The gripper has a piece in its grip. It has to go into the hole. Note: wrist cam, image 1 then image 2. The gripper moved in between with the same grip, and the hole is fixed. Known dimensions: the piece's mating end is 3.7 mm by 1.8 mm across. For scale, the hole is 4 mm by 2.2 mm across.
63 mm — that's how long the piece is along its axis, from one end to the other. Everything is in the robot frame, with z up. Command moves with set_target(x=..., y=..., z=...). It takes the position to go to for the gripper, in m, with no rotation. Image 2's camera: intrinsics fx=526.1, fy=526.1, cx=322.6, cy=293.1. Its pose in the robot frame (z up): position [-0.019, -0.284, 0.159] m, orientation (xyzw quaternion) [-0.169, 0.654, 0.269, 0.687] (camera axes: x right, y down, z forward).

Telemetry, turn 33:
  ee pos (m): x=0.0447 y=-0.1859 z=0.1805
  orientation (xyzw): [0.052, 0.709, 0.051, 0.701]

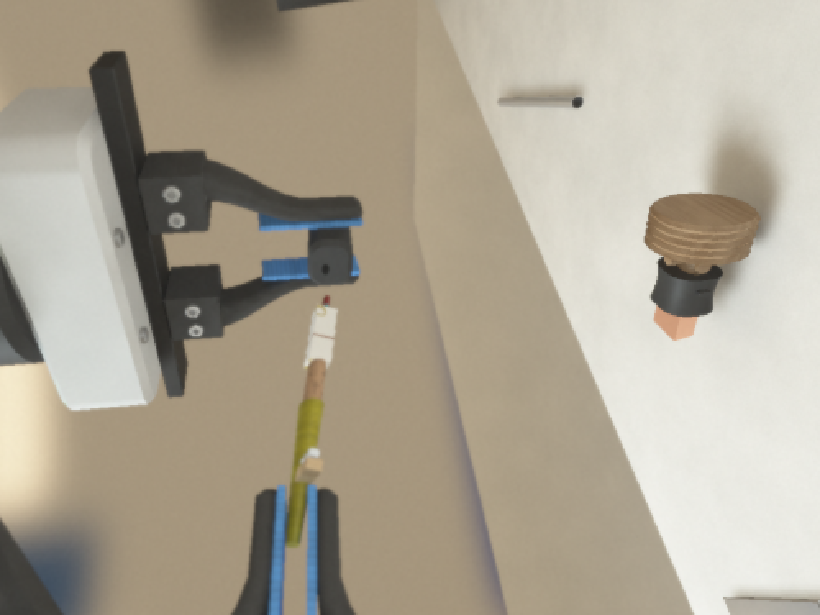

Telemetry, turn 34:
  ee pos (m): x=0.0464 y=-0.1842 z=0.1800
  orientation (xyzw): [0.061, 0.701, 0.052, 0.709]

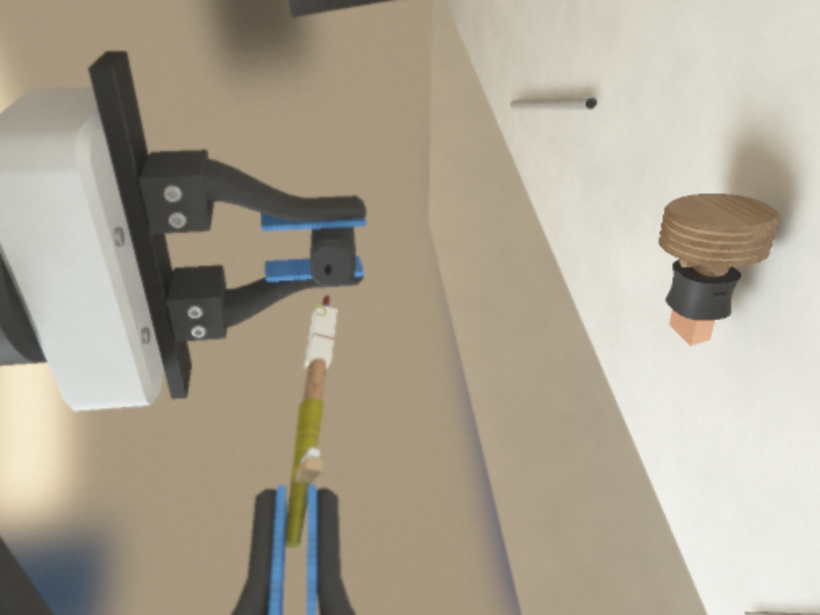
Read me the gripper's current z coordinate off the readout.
0.1800

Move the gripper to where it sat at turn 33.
set_target(x=0.0447, y=-0.1859, z=0.1805)

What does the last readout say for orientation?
[0.061, 0.701, 0.052, 0.709]

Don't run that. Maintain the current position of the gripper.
set_target(x=0.0464, y=-0.1842, z=0.1800)
